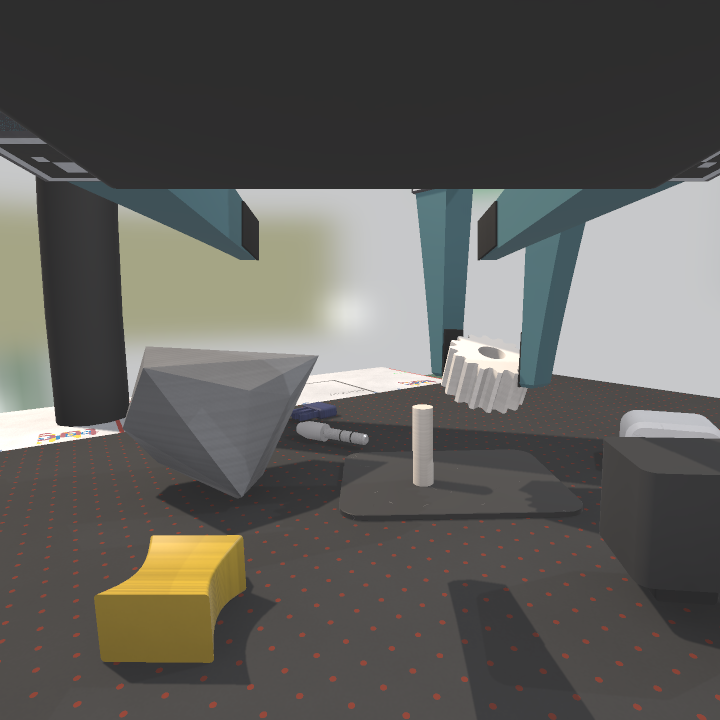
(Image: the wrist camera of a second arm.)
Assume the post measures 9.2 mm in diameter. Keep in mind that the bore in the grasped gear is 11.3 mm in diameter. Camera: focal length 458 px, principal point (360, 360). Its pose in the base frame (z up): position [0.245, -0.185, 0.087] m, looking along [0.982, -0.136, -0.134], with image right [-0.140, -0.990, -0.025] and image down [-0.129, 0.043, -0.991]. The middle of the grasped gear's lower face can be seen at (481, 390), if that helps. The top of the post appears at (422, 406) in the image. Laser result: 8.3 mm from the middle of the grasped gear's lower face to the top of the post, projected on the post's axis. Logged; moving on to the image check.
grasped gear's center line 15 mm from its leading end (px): (489, 359)
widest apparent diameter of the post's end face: 21 px
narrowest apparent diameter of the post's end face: 5 px
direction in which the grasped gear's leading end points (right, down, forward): [-0.12, 0.88, 0.46]
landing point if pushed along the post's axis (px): (481, 409)
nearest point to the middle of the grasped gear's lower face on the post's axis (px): (422, 388)
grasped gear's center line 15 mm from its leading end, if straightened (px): (481, 355)
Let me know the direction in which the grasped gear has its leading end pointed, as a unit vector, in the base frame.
[0.35, 0.09, -0.93]
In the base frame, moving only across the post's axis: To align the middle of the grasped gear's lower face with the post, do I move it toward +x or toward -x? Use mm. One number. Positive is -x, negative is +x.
-10.2
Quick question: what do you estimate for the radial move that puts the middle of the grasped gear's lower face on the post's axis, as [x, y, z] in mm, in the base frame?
[10.2, 23.1, 0.0]
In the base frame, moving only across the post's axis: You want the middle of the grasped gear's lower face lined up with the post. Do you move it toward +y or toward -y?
+y
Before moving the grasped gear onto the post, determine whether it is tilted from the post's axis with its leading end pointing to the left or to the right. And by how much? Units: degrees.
left, 12°
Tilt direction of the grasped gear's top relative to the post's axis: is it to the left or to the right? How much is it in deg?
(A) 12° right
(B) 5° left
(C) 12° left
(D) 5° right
A
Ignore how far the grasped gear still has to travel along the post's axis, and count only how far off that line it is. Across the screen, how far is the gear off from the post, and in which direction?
25.2 mm to the right
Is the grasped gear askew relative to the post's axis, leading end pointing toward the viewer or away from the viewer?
away
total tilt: 21°
